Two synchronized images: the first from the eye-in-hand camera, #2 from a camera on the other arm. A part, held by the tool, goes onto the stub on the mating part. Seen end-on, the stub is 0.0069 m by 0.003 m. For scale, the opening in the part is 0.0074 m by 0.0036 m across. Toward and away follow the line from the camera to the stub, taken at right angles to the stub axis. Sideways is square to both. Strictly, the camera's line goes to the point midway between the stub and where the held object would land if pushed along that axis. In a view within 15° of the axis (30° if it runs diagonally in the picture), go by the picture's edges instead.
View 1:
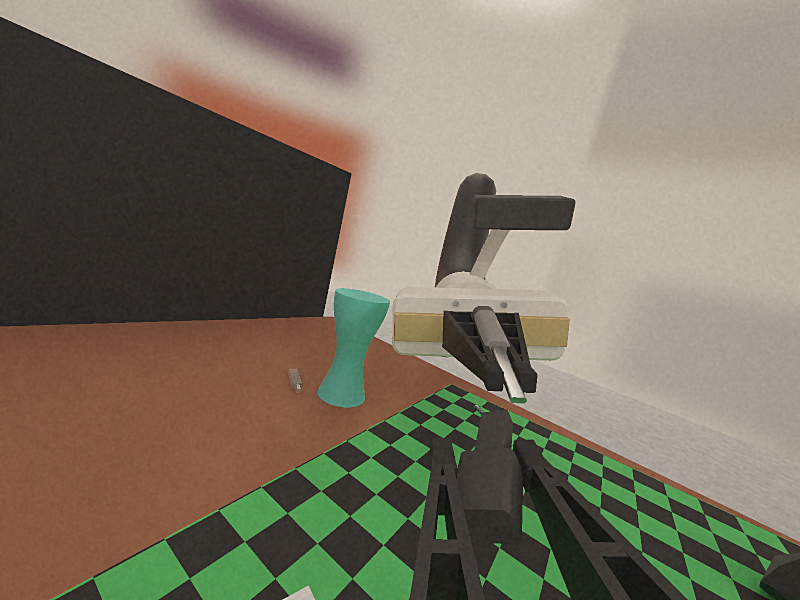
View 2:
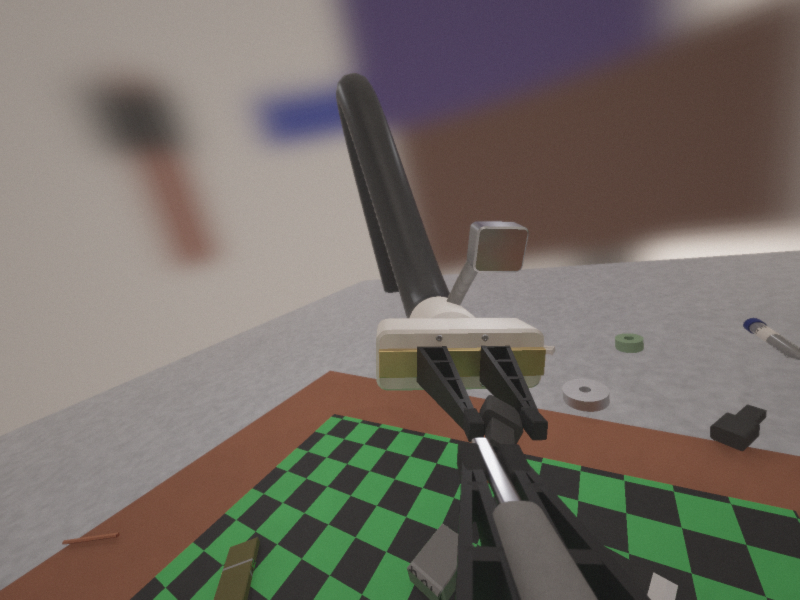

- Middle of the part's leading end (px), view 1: (497, 417)
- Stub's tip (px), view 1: (518, 400)
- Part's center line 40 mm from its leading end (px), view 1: (485, 505)
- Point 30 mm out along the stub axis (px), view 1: (542, 460)
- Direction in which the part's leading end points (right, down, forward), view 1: [0.35, -0.35, 0.87]
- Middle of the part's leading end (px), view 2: (499, 453)
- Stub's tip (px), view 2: (480, 441)
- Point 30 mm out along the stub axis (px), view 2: (466, 412)
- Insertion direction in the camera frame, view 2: [-0.02, 0.03, -1.00]
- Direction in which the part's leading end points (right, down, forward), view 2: [-0.30, 0.02, -0.96]
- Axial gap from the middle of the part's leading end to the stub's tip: 4 mm
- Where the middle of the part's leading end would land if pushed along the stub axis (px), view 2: (502, 458)
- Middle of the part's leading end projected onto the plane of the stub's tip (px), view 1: (495, 411)

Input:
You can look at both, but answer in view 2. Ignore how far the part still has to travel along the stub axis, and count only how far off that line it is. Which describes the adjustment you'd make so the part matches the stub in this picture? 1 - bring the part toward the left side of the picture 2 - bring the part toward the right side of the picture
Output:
1

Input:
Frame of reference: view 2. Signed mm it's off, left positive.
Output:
-5 mm

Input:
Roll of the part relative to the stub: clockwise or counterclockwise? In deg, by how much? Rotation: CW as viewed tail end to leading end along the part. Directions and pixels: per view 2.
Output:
Counterclockwise, 26°

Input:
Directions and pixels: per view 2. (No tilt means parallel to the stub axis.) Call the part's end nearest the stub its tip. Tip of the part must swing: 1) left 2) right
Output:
2

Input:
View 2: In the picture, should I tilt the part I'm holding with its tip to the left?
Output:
No

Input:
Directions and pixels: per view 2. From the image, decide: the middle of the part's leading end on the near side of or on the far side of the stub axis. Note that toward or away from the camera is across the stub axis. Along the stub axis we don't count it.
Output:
Far side

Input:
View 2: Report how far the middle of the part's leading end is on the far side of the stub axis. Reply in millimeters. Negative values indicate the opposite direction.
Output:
10

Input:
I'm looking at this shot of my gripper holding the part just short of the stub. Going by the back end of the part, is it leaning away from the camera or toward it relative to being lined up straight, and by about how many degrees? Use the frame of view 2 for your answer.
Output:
Away from the camera, 8°

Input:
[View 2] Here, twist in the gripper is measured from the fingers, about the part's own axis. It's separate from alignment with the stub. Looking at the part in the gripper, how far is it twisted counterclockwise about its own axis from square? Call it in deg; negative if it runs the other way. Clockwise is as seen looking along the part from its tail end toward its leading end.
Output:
26
